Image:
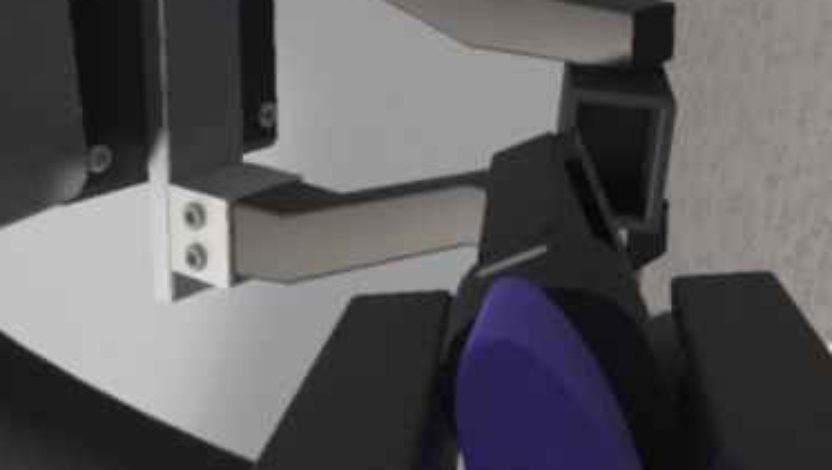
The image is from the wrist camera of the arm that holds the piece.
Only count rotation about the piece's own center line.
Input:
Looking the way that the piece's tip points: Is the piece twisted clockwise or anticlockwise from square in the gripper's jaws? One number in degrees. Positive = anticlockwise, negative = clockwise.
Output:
18
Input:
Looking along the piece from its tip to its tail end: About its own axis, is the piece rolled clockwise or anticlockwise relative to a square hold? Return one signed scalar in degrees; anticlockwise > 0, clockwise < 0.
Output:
-18
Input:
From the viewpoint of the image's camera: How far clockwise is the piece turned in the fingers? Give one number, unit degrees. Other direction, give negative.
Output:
-18
